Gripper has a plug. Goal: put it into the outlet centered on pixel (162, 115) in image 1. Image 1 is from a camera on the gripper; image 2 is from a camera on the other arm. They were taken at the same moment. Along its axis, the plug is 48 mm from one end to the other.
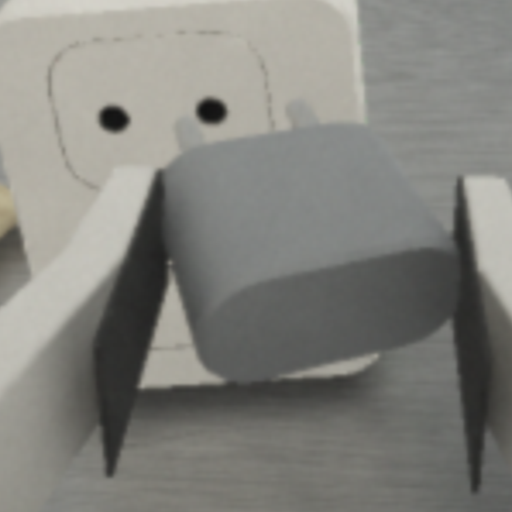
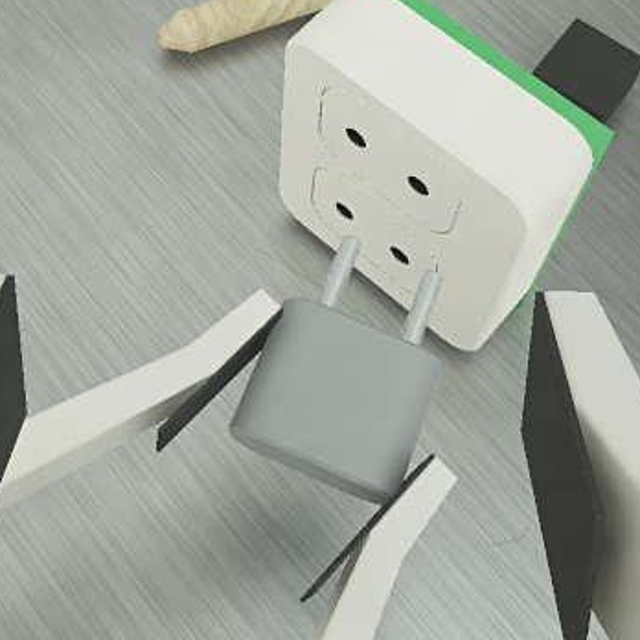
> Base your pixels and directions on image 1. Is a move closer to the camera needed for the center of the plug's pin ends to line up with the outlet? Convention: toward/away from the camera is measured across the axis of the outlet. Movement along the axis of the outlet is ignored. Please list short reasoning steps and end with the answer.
Image 1: tip at (241, 116), outlet at (162, 115)
Image 2: tip at (393, 256), outlet at (386, 161)
Let g be the gap along the axis, d the offset away from image 1's camera, and s the offset to the right in image 1
s ≈ 13.6 mm
In image 1 it looks -3.8 mm out along the axis: 0.51 g + 0.86 d - 0.06 s = -3.8
In image 2 it looks 13.6 mm out along the axis: 0.9 g + 0.42 d + 0.05 s = 13.6
Solving: g = 22.1 mm, d = -16.6 mm
Answer: No
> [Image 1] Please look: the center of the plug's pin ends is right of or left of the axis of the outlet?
Right
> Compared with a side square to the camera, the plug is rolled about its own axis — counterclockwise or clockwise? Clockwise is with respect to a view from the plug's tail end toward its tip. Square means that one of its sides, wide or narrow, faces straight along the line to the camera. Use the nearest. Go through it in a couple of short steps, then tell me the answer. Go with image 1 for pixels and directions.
Across its tip, its midline runs from (172, 127) to (308, 106)
Square to the camera, that would run from (178, 148) to (304, 85)
So it's rolled about 21° clockwise
Answer: Clockwise
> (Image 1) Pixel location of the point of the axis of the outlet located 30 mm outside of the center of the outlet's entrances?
(132, 204)
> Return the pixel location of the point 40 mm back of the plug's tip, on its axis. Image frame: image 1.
(317, 271)
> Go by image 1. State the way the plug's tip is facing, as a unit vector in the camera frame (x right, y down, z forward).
[-0.32, -0.42, 0.85]
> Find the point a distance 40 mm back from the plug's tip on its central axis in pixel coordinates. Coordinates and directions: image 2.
(325, 429)
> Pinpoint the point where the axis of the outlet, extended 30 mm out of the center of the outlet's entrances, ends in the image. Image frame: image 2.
(302, 247)
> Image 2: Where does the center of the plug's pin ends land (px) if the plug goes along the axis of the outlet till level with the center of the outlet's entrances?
(455, 189)
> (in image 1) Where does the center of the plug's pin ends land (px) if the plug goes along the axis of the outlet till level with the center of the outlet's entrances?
(252, 59)
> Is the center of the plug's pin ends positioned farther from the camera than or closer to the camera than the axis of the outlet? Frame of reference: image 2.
Closer
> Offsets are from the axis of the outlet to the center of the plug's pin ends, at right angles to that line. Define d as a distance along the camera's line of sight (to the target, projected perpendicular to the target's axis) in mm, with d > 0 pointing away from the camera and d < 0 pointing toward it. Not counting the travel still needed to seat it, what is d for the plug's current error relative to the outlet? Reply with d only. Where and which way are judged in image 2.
-14.3
